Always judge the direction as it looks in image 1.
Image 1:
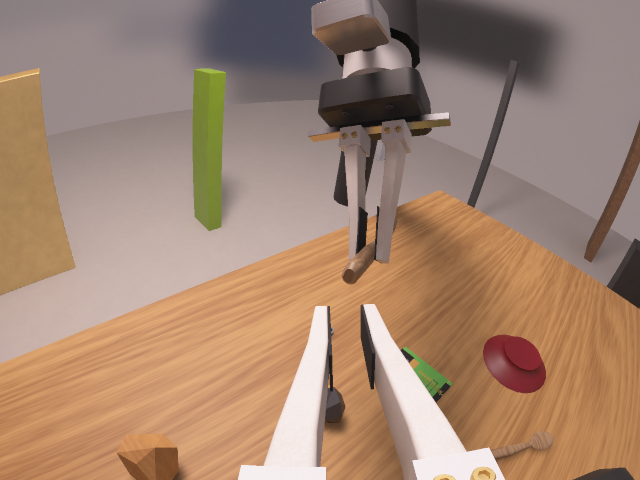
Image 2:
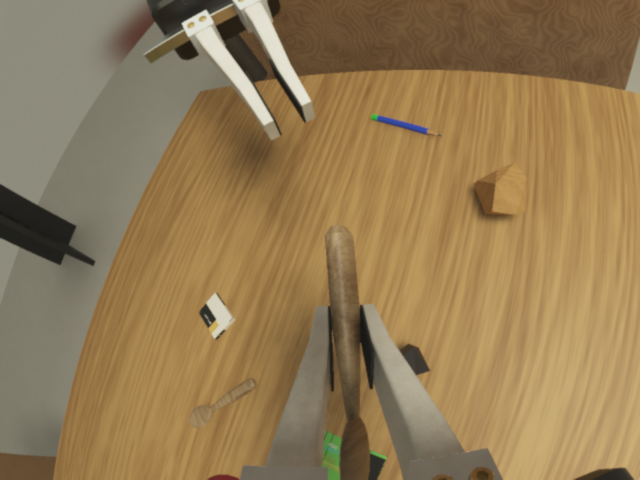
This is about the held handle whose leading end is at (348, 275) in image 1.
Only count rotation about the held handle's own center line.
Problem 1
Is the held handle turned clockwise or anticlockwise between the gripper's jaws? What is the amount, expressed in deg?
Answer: 29° clockwise

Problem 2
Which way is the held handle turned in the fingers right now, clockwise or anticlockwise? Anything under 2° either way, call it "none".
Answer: clockwise

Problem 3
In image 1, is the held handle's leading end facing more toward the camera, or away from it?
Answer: toward
